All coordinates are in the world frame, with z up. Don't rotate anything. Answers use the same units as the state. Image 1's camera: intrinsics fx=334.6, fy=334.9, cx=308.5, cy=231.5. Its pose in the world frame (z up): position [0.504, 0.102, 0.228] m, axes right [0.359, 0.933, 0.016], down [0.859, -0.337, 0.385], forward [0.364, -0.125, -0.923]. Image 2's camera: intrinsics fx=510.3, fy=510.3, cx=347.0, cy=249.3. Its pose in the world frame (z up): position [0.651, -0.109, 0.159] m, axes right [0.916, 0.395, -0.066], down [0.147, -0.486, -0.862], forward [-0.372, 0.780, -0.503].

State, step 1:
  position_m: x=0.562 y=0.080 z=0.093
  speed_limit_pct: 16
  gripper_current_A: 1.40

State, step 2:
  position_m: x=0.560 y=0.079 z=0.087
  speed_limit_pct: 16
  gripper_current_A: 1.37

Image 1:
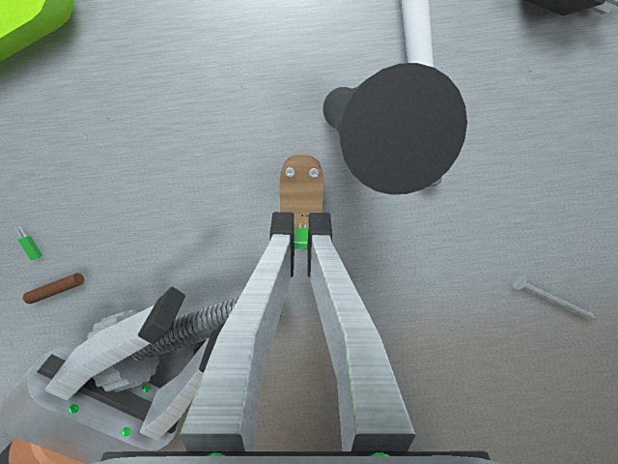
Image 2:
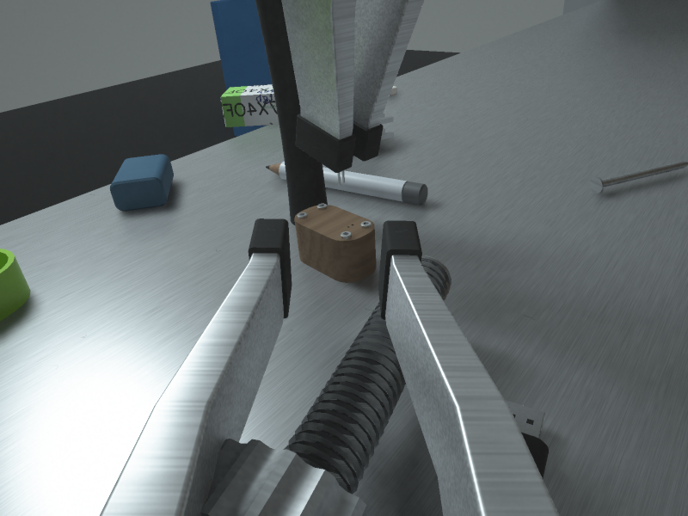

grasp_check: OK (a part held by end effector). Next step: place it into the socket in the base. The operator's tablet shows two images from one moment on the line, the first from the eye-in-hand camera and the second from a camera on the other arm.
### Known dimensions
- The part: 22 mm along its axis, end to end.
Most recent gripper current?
1.37 A
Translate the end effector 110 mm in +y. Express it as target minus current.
x=0.000 y=0.110 z=0.000
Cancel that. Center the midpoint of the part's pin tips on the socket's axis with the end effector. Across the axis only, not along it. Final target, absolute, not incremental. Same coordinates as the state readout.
x=0.563 y=0.079 z=0.087
